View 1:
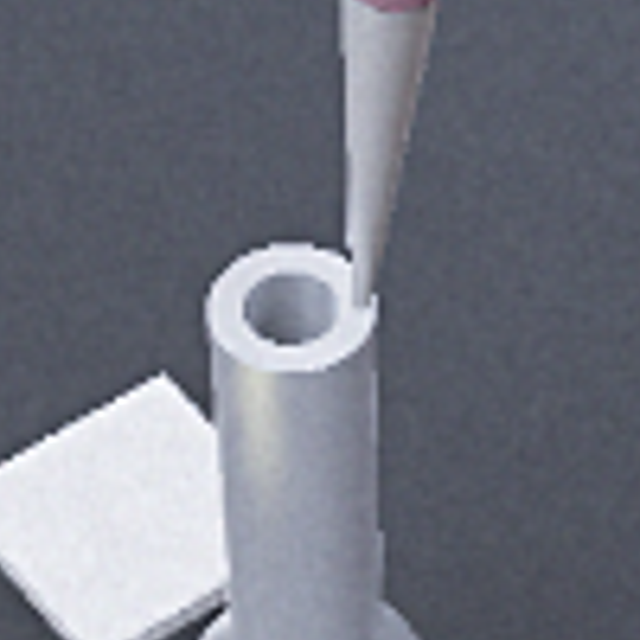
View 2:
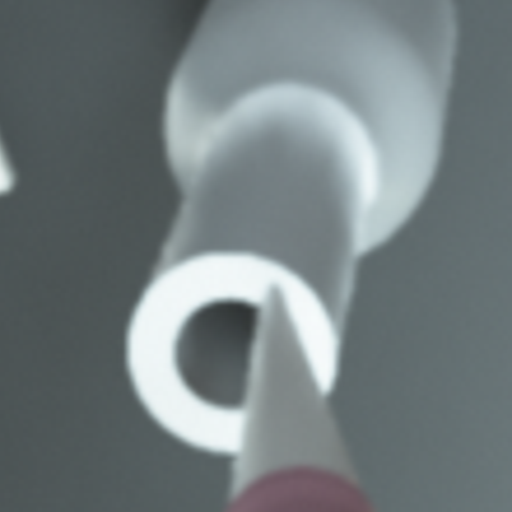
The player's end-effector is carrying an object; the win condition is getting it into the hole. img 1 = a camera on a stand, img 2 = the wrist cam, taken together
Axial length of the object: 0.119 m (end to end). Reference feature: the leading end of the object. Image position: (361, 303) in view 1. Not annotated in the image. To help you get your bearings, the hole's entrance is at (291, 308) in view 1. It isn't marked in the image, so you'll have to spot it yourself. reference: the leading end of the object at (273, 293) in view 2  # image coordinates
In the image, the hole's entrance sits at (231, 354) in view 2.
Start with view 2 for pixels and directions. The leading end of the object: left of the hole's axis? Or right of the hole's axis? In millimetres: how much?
Right, 1.8 mm
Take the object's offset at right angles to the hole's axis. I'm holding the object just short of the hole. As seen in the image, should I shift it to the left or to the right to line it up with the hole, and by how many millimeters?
To the left, 1.8 mm
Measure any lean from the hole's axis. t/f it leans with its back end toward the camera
true
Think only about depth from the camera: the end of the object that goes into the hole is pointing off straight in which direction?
Away from the camera
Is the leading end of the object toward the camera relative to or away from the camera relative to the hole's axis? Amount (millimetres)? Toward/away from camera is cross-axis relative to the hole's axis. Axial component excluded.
Toward, 7.0 mm
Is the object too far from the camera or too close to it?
Too close to the camera, by 7.0 mm.
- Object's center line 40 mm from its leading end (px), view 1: (386, 45)
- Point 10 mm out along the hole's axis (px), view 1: (287, 239)
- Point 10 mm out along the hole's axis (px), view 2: (217, 400)
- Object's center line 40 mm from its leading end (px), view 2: (293, 478)
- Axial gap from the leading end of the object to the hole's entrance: 2.7 mm
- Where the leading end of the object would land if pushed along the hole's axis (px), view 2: (277, 281)
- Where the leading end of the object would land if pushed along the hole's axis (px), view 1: (361, 321)
